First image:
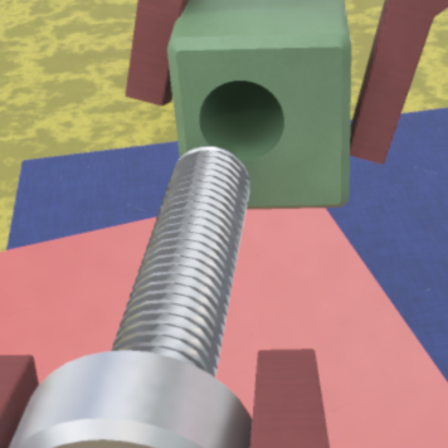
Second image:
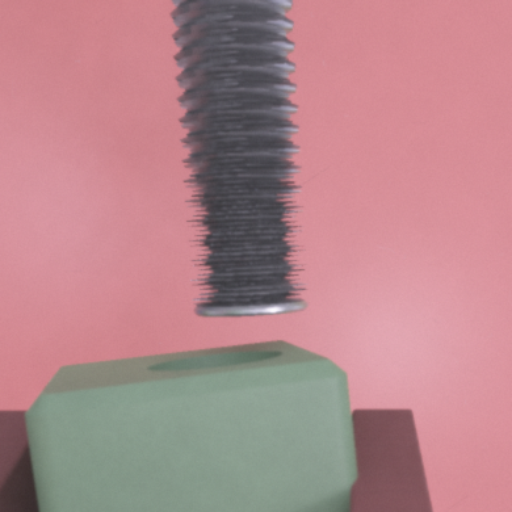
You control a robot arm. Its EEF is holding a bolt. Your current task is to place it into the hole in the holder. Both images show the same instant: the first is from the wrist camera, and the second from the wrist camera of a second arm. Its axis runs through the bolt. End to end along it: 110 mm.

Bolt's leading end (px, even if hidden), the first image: (211,181)
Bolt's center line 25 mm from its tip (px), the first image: (198,231)
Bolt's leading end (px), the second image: (251,312)
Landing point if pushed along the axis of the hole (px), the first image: (213,169)
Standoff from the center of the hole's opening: 6.1 mm
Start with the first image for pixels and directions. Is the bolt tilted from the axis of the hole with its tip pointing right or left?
Right
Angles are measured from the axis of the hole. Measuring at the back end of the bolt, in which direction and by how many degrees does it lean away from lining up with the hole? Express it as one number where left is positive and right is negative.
+3°
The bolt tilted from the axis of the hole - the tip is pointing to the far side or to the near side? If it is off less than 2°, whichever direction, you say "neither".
neither
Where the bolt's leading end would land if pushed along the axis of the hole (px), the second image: (255,348)
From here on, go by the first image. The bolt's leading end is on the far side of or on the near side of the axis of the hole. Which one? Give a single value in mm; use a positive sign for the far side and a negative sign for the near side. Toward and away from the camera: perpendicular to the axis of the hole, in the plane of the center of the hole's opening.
14.1
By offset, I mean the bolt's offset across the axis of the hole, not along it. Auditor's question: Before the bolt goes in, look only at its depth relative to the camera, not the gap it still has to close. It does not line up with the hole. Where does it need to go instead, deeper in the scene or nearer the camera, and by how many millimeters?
Nearer the camera, 14.1 mm
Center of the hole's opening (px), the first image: (241,121)
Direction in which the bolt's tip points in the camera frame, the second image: [0.05, 0.99, 0.17]
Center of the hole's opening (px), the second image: (215,360)
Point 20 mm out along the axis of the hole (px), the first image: (237,159)
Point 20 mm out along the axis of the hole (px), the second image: (199,228)
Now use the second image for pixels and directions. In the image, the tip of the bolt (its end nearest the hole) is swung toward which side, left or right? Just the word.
left
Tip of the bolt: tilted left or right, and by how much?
Left by 3°
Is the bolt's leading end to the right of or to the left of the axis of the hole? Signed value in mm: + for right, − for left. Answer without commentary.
6.6
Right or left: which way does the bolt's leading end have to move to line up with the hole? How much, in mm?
6.6 mm left
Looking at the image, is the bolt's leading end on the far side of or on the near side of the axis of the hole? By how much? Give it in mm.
13.6 mm to the far side
